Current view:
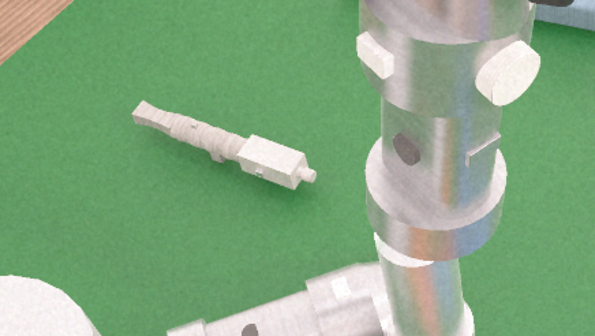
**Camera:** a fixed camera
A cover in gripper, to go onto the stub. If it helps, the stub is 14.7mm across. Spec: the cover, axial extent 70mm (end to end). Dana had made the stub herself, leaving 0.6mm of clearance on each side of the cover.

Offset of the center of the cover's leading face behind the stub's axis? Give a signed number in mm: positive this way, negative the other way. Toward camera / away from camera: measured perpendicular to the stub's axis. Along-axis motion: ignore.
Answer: -6.7

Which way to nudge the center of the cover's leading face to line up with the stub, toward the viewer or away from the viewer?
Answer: away

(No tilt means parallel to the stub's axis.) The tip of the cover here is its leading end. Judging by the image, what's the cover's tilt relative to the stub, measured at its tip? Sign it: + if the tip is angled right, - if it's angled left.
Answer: -7°

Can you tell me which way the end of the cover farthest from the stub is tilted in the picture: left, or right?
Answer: Right

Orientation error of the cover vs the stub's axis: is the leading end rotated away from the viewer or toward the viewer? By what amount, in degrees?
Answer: away, 1 degree

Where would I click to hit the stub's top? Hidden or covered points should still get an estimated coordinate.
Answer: [413, 227]

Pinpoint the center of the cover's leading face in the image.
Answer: [433, 204]

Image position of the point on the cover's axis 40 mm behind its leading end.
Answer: [444, 37]

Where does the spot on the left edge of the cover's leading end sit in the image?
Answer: [366, 210]

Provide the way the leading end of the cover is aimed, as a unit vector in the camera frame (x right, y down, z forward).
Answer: [-0.01, 0.59, 0.80]

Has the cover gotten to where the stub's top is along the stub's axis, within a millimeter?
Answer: no

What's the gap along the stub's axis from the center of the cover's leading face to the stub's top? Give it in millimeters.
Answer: 15.4 mm

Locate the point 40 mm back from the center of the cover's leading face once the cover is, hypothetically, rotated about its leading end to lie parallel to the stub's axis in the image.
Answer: [410, 36]

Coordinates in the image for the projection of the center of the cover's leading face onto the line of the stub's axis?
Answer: [405, 176]

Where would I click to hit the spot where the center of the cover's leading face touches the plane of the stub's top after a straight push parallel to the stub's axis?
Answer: [440, 255]
